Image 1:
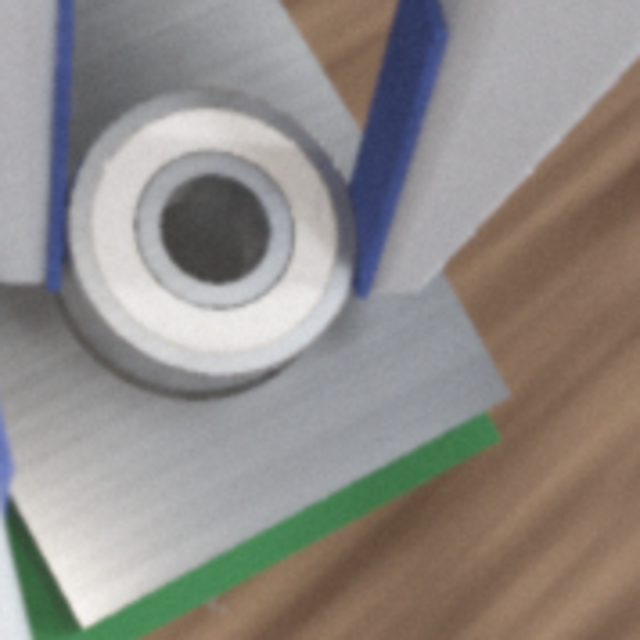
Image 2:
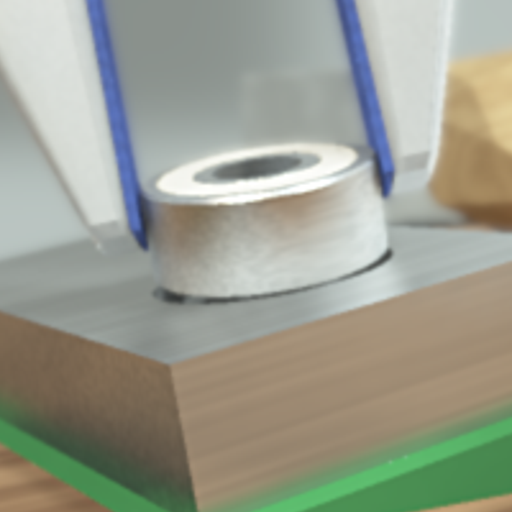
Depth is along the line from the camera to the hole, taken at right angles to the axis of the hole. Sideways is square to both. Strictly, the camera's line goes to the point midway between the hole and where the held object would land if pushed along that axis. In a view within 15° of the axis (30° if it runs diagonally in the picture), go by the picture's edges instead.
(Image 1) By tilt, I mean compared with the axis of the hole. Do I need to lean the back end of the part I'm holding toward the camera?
No.
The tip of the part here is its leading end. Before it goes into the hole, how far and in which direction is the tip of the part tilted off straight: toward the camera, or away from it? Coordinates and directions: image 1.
4° away from the camera
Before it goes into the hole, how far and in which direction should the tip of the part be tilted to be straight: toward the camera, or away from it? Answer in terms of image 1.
4° toward the camera
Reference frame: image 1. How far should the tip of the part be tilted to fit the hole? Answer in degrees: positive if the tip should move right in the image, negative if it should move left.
+4°
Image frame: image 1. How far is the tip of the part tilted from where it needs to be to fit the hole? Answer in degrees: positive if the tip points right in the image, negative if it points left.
-4°
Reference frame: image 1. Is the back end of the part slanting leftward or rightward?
It slants rightward.
